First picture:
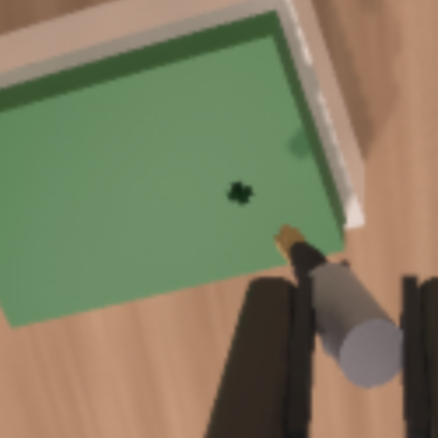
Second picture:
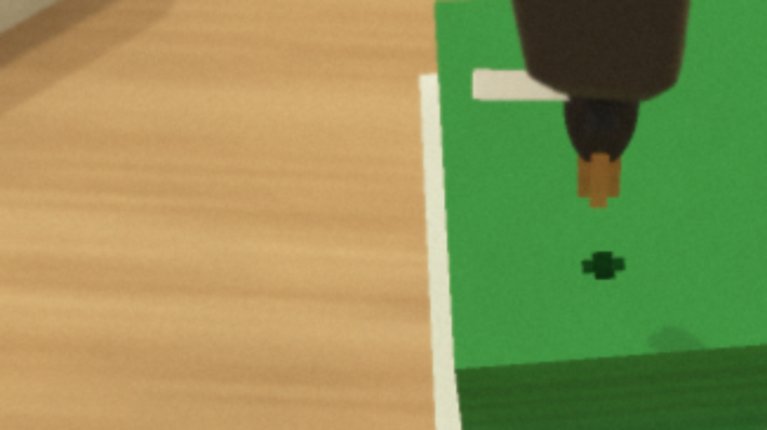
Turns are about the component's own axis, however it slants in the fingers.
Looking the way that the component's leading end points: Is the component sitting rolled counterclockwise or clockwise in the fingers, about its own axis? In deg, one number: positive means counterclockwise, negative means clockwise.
13
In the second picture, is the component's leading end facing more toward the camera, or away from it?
away
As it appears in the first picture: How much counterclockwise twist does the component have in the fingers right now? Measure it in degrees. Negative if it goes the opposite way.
13
